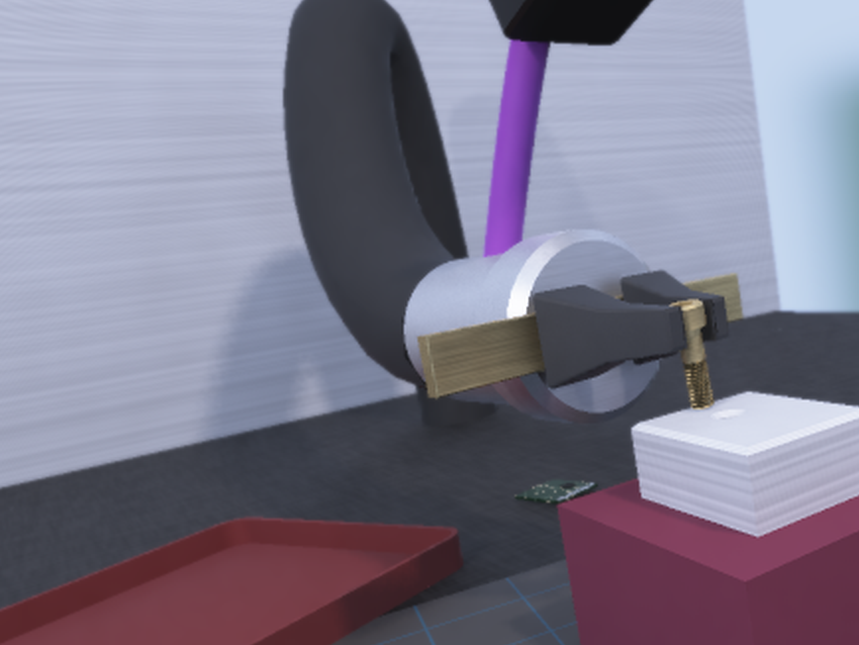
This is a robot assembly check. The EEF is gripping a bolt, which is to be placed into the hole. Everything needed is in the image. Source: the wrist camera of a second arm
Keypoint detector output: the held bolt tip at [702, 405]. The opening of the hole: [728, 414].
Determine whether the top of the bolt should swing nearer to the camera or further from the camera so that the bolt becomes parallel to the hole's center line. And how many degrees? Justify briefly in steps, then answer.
If it were straight, the bolt would be seen about 78° from end-on
It's seen about 72° from end-on
Its top leans 78 - 72 = 6° nearer to the camera, so its tip points further from the camera
Final answer: 6° further

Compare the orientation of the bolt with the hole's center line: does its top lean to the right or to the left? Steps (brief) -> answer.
Tip at [702, 405]
30 mm back along its center line: [686, 317]
If it were straight, that would be at [690, 315]
The difference has a component of 4.5 px to the left
At about 3.12 px/mm, that's 4.5 / 3.12 = 1.4 mm
Its top leans asin(1.4 / 30) = 3° that way, so its tip points to the right
Final answer: Left

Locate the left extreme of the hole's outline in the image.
[715, 415]

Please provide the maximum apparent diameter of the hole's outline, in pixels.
26

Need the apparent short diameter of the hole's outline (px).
6

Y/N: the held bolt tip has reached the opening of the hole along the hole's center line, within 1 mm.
Yes

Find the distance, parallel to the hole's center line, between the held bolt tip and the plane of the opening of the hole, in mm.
0.8 mm

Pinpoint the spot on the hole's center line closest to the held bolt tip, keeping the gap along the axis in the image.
[728, 411]

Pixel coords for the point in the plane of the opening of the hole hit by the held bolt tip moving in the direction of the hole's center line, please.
[703, 408]
